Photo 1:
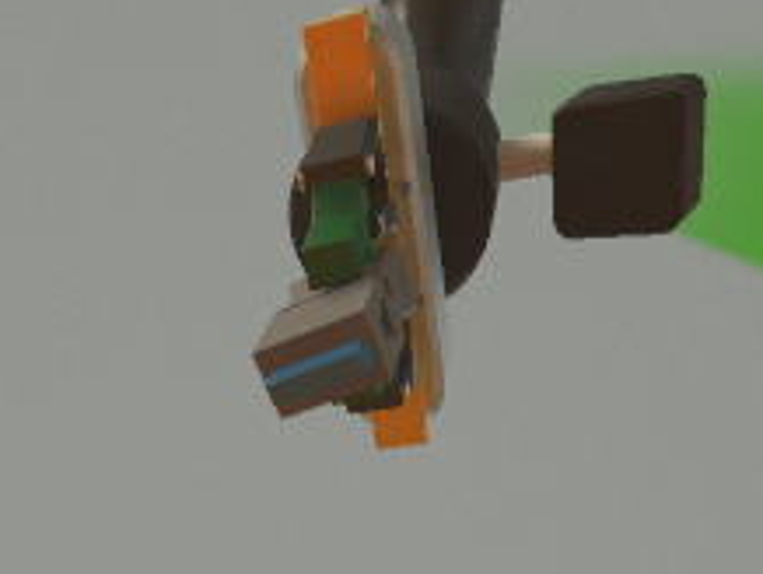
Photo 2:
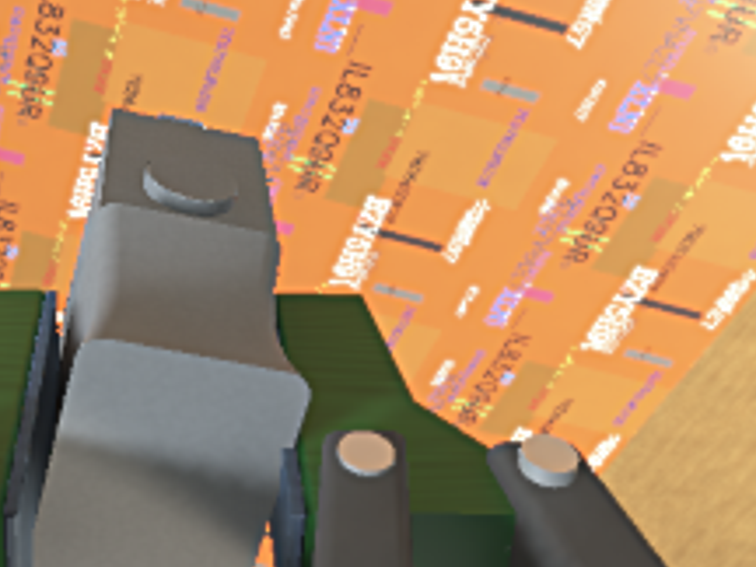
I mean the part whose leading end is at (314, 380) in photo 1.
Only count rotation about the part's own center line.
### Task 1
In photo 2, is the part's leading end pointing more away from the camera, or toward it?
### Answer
Away
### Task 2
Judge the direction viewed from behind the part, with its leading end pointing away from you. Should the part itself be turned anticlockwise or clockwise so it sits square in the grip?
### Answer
Anticlockwise
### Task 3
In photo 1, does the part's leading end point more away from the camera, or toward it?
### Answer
Toward
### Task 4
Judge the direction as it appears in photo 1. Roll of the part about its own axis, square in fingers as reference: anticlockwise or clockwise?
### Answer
Anticlockwise
